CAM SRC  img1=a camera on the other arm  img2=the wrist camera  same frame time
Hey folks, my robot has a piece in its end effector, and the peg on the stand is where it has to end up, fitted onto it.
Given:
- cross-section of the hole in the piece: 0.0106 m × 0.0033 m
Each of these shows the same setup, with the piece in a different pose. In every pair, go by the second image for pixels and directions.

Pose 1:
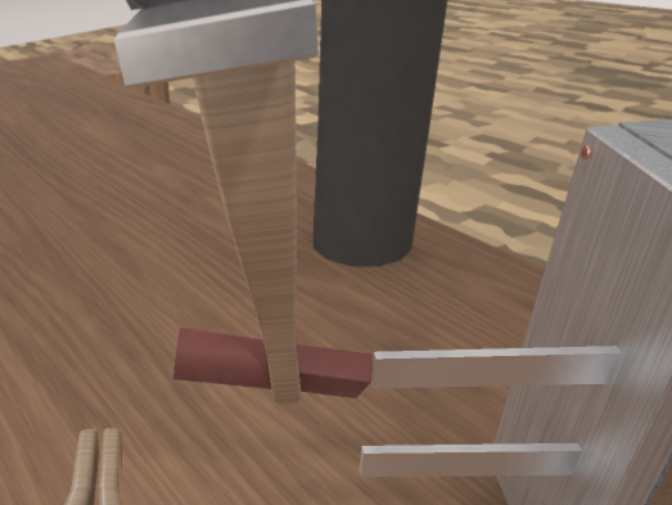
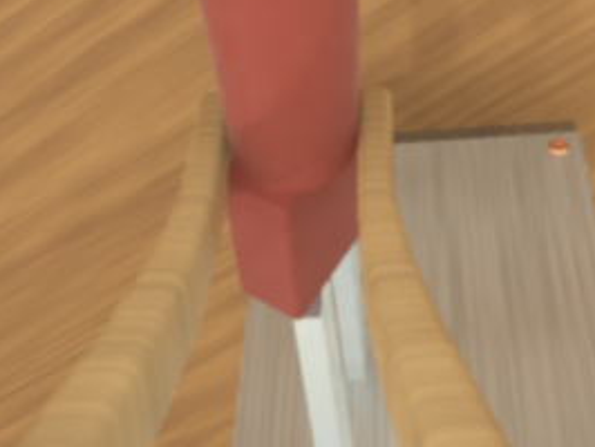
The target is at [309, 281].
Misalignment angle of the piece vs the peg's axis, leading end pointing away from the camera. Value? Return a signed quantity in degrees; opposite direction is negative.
9
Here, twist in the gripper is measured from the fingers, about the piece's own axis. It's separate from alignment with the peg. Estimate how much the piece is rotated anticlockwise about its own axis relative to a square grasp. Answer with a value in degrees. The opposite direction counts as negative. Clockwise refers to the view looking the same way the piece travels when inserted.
-32
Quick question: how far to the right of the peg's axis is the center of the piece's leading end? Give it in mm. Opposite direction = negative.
0.3
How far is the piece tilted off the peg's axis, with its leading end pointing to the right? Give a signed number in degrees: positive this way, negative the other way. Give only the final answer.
-1
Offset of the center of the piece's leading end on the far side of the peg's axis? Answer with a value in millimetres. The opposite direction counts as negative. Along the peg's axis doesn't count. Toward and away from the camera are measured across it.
2.2
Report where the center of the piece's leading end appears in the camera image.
[307, 253]

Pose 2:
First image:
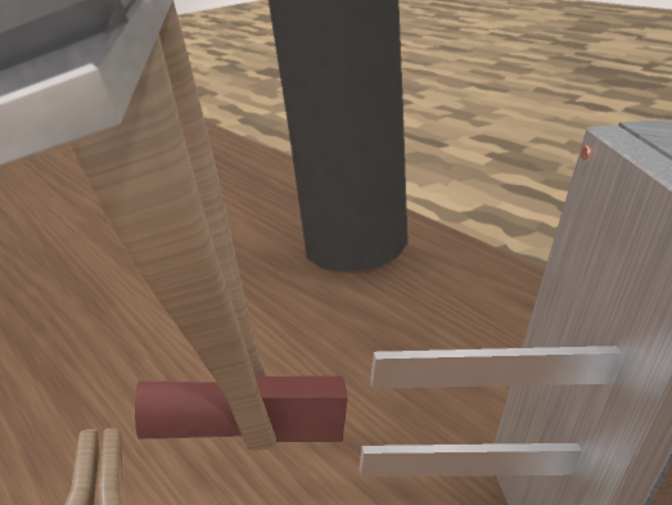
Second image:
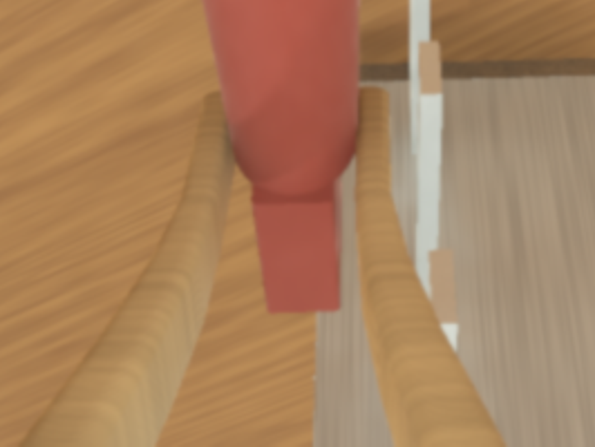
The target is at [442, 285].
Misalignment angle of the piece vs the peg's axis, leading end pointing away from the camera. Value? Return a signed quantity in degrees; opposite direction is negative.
1
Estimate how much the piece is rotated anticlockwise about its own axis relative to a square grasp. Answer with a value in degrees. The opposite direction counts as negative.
0
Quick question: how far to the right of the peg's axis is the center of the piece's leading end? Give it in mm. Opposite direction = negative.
-16.3
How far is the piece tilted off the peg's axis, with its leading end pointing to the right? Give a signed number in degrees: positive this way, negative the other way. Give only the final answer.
0
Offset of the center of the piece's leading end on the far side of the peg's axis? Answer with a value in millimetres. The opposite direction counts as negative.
-0.7
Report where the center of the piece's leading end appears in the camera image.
[306, 252]
